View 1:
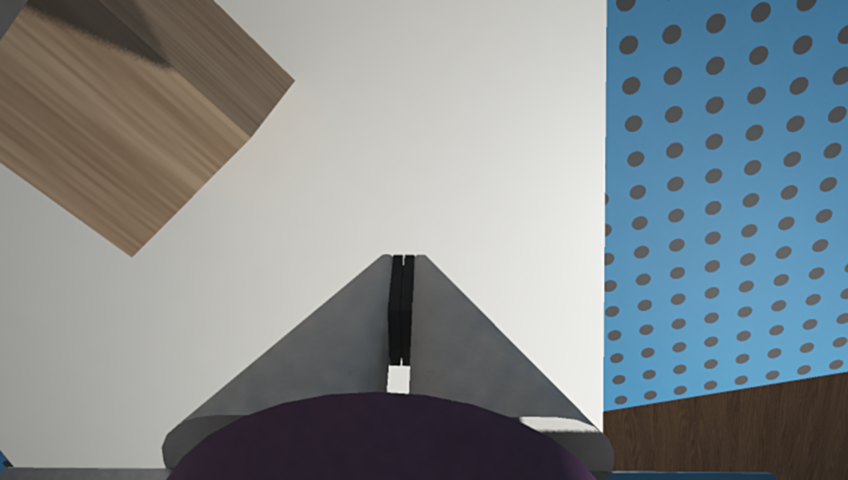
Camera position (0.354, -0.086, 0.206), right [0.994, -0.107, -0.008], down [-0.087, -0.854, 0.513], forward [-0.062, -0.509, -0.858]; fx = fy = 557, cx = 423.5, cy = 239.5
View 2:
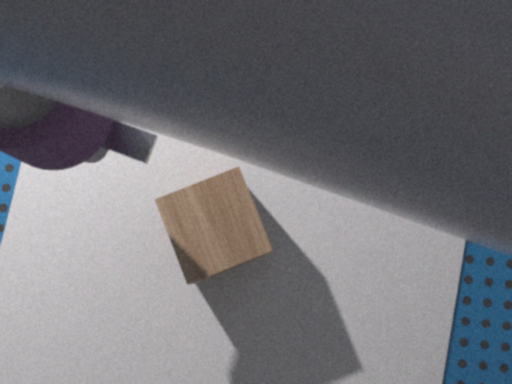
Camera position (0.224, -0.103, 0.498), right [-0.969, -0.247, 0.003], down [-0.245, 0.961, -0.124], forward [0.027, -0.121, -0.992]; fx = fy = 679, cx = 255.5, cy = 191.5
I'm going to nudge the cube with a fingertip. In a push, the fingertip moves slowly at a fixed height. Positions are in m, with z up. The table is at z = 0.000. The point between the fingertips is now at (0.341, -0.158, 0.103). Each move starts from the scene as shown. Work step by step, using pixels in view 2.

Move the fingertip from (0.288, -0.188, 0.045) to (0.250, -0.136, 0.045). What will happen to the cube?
Center of mass: (215, 228)
Path: (193, 132) to (228, 219)
Looking along the push, its line passes 0.010 m left of the center of mass.
Pushing on the left turns it clockwise.
Answer: It slides, and turns clockwise by about 35° (seen from above).

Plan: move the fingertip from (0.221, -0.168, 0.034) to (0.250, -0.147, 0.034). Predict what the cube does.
Center of mass: (215, 228)
Path: (281, 186) to (232, 205)
Looking along the push, its line passes 0.010 m right of the center of mass.
Pushing on the right turns it counterclockwise.
Answer: It slides, and turns counterclockwise by about 25° (seen from above).

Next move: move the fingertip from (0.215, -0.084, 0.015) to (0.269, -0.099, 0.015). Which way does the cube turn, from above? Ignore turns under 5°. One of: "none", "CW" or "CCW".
Center of mass: (215, 228)
Path: (260, 306) to (190, 266)
Looking along the push, its line passes 0.032 m left of the center of mass.
Pushing on the left turns it clockwise.
Answer: CW

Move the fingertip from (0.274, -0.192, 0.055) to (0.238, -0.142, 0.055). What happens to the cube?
Center of mass: (215, 228)
Path: (213, 127) to (247, 213)
Looking along the push, its line passes 0.023 m left of the center of mass.
Pushing on the left turns it clockwise.
Answer: It slides, and turns clockwise by about 40° (seen from above).

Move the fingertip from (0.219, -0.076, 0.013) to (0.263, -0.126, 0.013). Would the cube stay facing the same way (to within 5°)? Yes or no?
Center of mass: (215, 228)
Path: (251, 316) to (209, 231)
Looking along the push, its line passes 0.006 m left of the center of mass.
Pushing on the left turns it clockwise.
Answer: No
